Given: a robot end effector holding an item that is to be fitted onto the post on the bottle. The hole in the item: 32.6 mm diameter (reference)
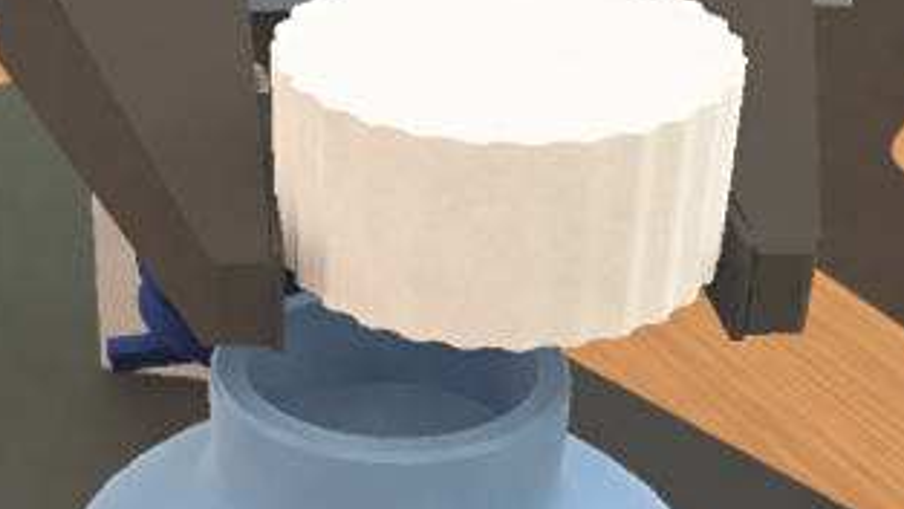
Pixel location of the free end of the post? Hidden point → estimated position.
(390, 361)

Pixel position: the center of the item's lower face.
(495, 235)

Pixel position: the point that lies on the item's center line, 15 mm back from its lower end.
(505, 62)

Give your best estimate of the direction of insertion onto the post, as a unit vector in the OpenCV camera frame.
[-0.01, 0.84, 0.54]

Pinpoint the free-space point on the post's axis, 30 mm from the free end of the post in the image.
(403, 16)

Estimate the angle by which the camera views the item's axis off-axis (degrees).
62°

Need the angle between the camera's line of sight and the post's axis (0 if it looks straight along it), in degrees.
61°

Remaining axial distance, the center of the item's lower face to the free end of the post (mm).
11.5 mm

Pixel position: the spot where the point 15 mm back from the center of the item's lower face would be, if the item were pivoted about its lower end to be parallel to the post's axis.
(508, 59)

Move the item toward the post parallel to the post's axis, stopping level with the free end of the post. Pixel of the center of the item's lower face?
(486, 358)

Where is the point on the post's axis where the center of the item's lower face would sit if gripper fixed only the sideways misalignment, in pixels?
(395, 237)

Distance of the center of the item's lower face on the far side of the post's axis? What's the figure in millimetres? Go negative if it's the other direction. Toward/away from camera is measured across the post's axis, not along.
1.3

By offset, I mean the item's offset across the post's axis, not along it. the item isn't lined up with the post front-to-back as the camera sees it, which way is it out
back, away from the camera

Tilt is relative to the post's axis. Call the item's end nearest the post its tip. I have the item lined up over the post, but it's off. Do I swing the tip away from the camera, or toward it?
Toward the camera.

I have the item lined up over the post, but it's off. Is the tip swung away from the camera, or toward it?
Away from the camera.

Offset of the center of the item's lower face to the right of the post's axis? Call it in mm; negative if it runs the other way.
8.2

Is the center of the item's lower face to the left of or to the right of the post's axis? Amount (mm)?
Right, 8.2 mm
